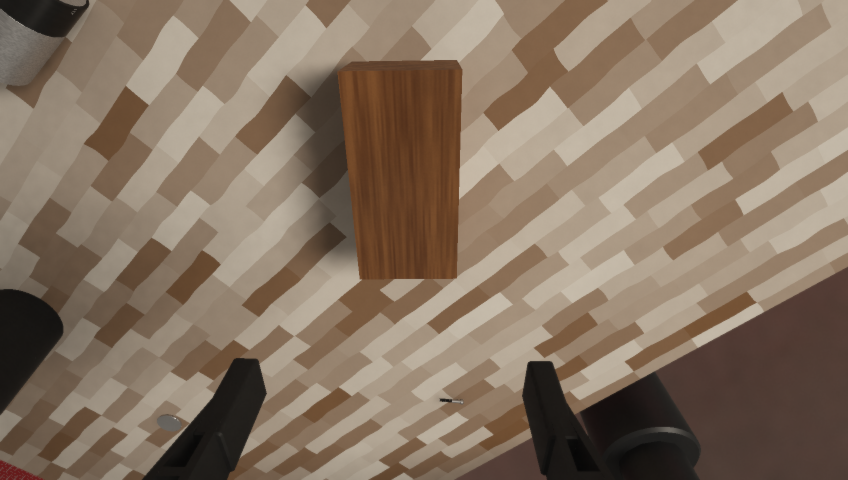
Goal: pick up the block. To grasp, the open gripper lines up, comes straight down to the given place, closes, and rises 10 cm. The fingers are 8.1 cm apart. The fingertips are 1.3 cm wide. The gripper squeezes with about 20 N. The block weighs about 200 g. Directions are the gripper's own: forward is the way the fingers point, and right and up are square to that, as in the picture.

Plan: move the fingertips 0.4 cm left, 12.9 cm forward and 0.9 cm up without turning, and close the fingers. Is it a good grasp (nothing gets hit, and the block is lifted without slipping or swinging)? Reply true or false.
true
